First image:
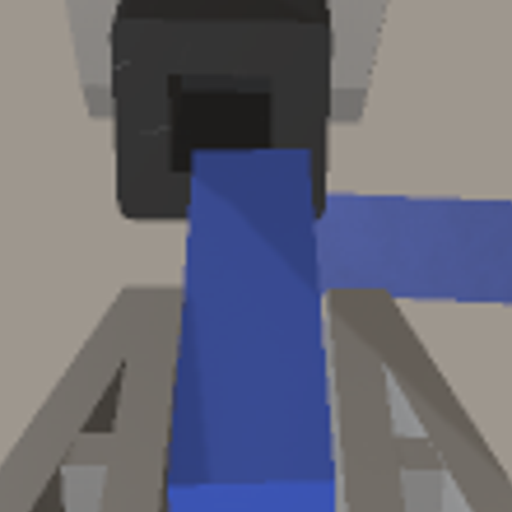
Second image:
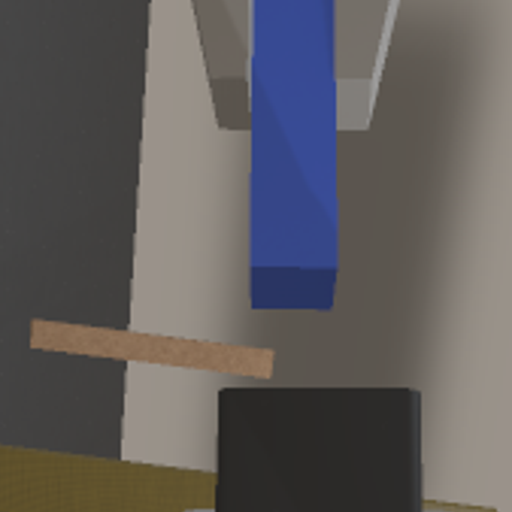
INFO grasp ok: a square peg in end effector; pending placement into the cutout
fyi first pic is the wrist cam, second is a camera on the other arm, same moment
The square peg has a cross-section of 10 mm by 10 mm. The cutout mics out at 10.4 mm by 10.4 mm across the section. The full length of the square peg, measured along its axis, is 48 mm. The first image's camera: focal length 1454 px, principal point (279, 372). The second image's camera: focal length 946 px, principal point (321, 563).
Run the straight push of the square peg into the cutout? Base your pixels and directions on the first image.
No. Roll the square peg 3 deg clockwise, as seen from its rear end. Shift the square peg 3 mm left. Then slide it straight in.
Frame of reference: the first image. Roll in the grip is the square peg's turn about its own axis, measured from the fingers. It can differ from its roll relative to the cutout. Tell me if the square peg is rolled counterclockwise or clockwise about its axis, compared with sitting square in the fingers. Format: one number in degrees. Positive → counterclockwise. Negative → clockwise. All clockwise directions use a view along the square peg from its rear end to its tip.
+3
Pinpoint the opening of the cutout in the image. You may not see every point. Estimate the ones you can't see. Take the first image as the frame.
(221, 125)
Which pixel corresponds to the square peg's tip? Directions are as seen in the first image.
(253, 201)
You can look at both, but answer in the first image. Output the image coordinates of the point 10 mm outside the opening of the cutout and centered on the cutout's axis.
(218, 167)
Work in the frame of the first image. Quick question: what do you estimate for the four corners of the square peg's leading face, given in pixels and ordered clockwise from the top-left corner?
(193, 152), (308, 148), (310, 249), (200, 253)
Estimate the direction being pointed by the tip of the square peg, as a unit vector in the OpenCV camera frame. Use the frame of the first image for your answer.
[-0.02, -0.54, 0.84]
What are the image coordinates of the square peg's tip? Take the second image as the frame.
(292, 289)
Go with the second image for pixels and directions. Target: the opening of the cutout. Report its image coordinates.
(319, 424)
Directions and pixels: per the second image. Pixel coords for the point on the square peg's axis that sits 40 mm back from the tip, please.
(293, 3)
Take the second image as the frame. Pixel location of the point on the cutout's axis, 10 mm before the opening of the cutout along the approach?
(319, 343)
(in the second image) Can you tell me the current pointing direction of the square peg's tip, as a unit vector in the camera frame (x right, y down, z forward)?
[0.00, 0.98, -0.21]
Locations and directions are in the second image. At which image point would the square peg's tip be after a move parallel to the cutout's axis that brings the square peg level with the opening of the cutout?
(290, 424)
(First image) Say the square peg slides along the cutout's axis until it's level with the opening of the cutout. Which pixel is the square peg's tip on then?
(254, 126)
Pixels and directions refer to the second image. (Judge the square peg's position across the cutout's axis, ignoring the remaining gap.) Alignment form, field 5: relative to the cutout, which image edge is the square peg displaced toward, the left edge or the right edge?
Left edge
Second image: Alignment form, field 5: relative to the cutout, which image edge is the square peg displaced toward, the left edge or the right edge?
Left edge
